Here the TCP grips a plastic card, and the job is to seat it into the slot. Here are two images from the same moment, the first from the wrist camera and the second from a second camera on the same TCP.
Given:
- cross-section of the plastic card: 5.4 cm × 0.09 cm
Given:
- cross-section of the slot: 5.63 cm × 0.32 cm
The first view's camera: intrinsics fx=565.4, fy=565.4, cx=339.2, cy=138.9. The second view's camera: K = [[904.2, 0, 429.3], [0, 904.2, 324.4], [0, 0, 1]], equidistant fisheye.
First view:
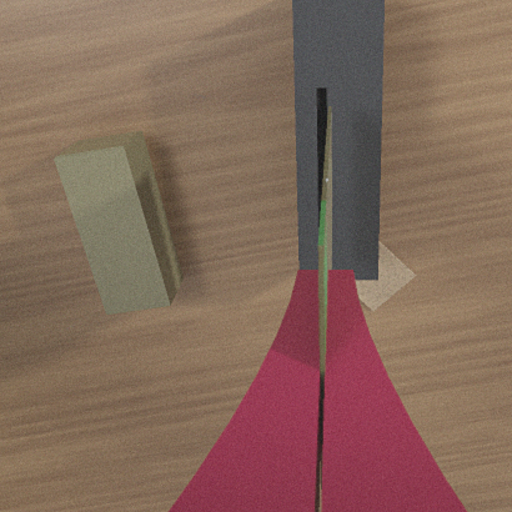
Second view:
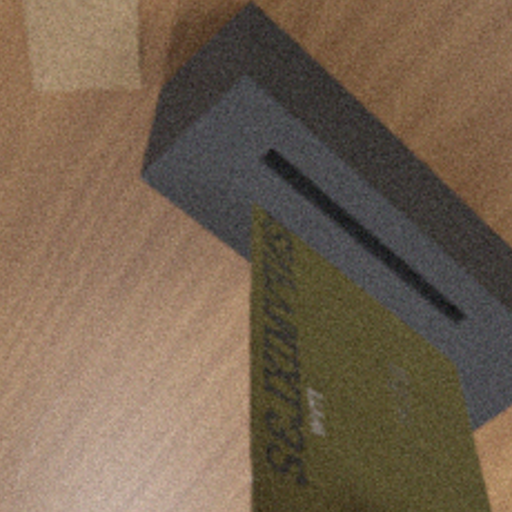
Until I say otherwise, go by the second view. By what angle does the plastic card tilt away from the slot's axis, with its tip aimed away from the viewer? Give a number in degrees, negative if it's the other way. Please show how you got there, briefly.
If it were straight, the plastic card would be seen about 39° from end-on
It's seen about 39° from end-on
Its rear end leans 39 - 39 = 0°
Final answer: 0
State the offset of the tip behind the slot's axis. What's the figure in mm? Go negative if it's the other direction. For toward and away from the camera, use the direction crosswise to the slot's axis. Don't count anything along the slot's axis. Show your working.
The second view: tip at (361, 290), slot at (371, 243)
The first view: tip at (330, 189), slot at (322, 171)
Let g be the gap along the axis, d the offset away from the second view's camera, and s the offset to the right in the second view
s ≈ -3.1 mm
In the second view it looks 8.0 mm out along the axis: 0.58 g + 0.81 d + 0.01 s = 8.0
In the first view it looks 5.6 mm out along the axis: 0.36 g - 0.81 d - 0.47 s = 5.6
Solving: g = 13.0 mm, d = 0.6 mm
Final answer: 0.6
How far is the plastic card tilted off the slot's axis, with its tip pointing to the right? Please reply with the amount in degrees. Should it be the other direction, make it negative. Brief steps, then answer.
Tip at (361, 290)
50 mm back along its center line: (394, 509)
If it were straight, that would be at (394, 509)
The difference has a component of 0.0 px to the left
At about 7.08 px/mm, that's 0.0 / 7.08 = 0.0 mm
Its rear end leans asin(0.0 / 50) = 0° that way
Final answer: 0
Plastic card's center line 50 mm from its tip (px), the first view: (327, 275)
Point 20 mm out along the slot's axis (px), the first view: (320, 195)
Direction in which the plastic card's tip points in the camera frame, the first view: [0.00, -0.30, 0.95]
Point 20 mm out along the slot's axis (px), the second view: (382, 309)
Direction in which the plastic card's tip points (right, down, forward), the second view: [-0.15, -0.65, 0.75]
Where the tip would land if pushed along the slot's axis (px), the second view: (355, 248)
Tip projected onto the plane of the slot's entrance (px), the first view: (331, 174)
